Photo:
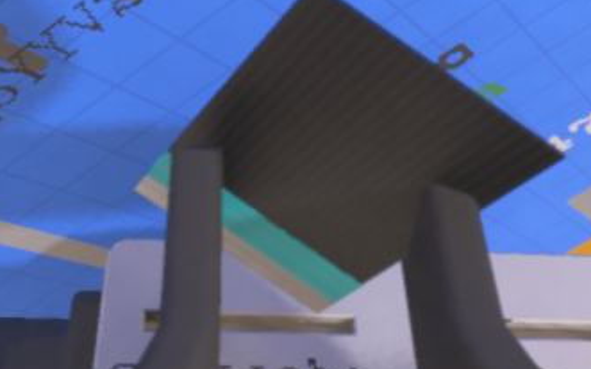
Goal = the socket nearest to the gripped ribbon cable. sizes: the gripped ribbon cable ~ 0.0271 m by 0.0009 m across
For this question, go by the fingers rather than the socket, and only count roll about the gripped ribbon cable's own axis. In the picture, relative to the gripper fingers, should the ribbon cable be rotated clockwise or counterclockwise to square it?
It should be rotated counterclockwise.
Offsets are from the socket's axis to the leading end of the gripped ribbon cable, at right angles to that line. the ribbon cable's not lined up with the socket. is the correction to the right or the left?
to the right
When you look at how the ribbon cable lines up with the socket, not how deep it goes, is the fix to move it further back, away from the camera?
No
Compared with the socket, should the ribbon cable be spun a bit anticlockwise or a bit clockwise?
anticlockwise
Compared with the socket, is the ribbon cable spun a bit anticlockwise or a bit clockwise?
clockwise
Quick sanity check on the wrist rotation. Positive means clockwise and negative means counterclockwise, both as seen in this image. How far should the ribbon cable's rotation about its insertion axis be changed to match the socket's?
-23.2°
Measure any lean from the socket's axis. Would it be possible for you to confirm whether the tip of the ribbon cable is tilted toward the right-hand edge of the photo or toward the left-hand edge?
It is tilted toward the left-hand edge.
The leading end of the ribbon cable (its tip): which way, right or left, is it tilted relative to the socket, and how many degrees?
Left, 20.4°
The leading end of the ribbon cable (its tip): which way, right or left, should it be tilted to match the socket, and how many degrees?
Right, 20.4°
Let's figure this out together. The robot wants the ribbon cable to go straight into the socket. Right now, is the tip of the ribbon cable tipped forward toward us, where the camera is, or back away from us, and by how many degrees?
Forward toward us, 6.3 degrees.
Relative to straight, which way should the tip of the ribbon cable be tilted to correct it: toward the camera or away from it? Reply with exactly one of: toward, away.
away
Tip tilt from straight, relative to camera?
6.3° toward the camera.
